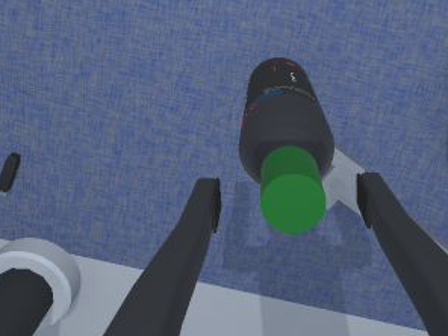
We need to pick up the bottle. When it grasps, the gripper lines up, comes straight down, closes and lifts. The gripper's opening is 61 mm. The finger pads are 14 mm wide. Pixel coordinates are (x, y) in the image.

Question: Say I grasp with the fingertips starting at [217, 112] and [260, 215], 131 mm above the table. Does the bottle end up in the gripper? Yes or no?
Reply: No
